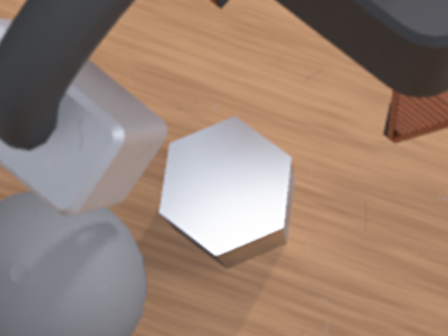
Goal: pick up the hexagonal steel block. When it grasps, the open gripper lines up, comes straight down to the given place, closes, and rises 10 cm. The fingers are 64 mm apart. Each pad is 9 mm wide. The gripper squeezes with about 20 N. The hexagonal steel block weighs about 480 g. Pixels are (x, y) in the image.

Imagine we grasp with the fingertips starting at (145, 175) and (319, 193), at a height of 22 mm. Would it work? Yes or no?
Yes
